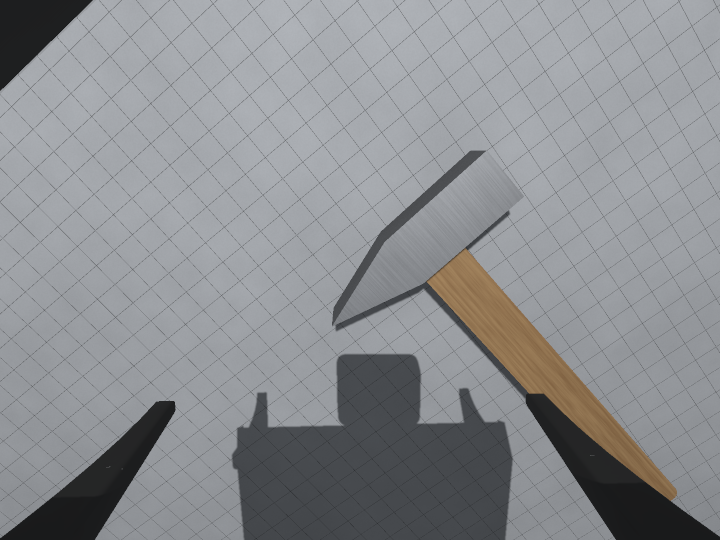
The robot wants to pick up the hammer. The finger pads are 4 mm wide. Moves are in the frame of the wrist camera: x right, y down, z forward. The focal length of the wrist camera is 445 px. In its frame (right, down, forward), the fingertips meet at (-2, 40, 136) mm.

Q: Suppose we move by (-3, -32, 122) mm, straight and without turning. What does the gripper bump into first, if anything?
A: The hammer

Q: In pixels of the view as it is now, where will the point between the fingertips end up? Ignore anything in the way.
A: (350, 284)

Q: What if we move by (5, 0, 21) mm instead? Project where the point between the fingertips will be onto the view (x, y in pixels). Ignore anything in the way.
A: (367, 384)

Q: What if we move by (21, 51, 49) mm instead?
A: (403, 488)

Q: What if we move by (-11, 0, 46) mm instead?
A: (326, 368)

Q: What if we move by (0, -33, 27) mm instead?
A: (353, 289)
